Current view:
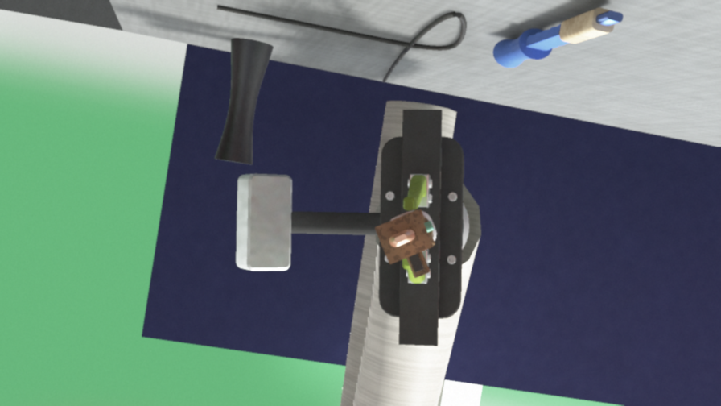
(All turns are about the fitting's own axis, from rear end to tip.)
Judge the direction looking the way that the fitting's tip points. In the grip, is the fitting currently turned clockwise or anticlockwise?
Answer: clockwise
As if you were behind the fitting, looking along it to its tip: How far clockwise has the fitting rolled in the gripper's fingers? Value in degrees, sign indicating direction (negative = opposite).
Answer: 24
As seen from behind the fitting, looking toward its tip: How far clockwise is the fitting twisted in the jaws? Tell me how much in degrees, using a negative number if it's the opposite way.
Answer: 24
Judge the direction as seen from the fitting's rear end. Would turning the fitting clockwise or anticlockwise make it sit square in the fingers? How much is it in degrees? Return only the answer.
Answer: 24° anticlockwise
